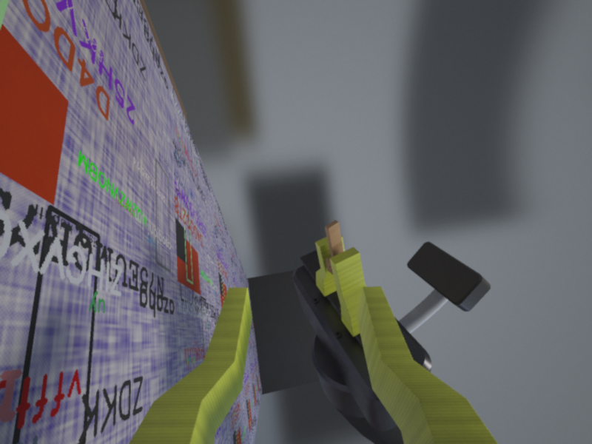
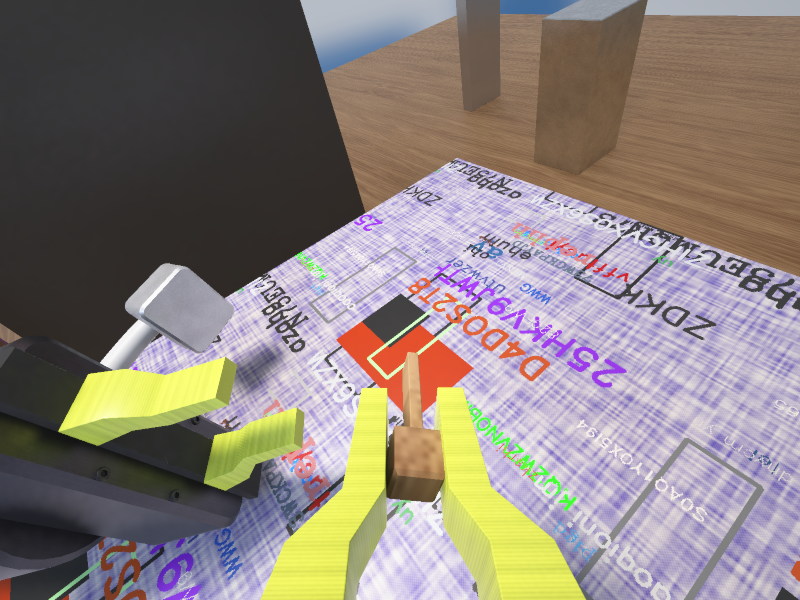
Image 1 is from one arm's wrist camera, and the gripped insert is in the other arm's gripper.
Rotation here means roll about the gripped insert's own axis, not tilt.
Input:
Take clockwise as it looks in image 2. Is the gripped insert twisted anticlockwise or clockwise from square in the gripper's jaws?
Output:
Clockwise
